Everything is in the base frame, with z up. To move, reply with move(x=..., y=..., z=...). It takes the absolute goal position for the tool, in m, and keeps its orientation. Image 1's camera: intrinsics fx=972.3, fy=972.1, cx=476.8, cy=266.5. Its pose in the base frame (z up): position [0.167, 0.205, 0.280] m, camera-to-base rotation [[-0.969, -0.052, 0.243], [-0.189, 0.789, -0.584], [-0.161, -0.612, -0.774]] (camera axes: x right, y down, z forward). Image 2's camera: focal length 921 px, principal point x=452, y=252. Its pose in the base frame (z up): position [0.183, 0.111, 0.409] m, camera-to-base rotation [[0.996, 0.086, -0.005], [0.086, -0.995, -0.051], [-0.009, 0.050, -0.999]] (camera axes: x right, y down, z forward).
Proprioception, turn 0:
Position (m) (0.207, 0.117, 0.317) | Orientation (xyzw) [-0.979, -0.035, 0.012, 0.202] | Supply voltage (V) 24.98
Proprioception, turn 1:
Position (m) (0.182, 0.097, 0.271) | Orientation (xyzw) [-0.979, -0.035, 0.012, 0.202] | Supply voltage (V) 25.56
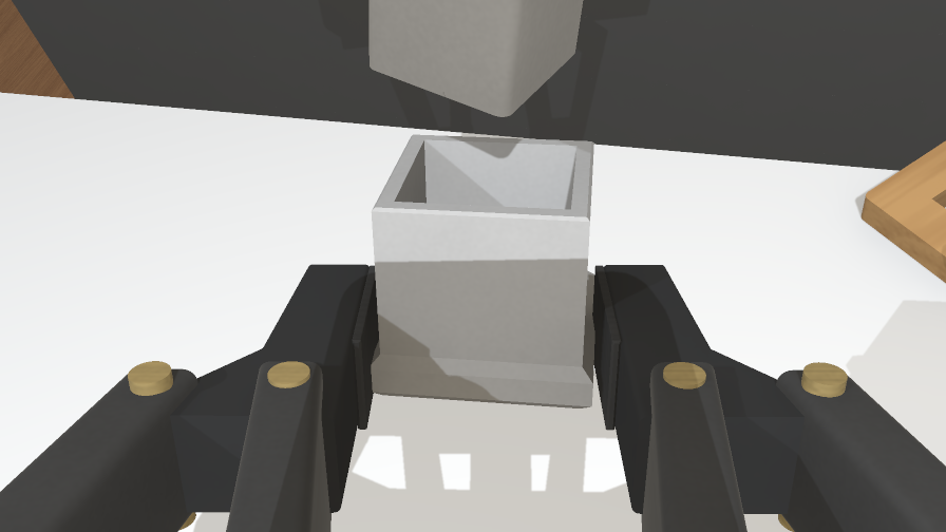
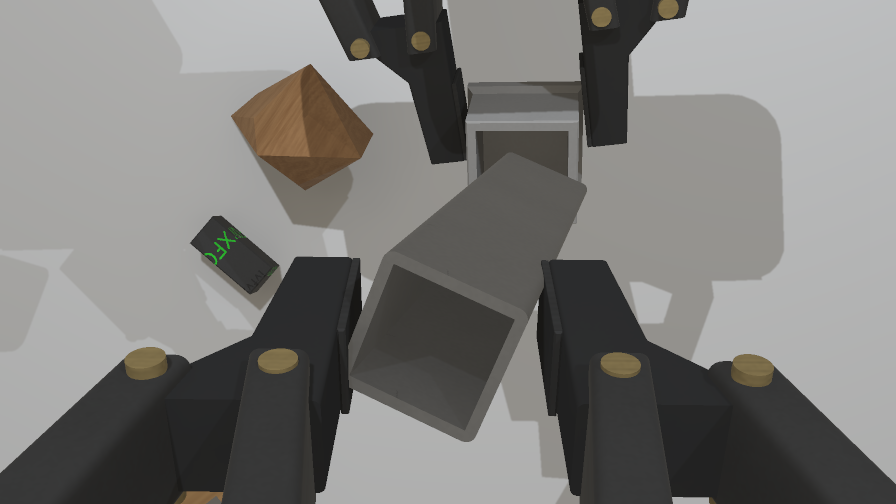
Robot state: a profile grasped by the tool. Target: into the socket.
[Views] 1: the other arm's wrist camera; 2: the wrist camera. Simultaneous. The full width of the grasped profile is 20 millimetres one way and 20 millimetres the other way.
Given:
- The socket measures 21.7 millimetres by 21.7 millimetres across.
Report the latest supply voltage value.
25.56 V
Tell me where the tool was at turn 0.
(0.207, 0.117, 0.317)
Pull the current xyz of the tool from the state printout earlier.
(0.182, 0.097, 0.271)
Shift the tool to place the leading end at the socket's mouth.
move(x=0.180, y=0.105, z=0.259)
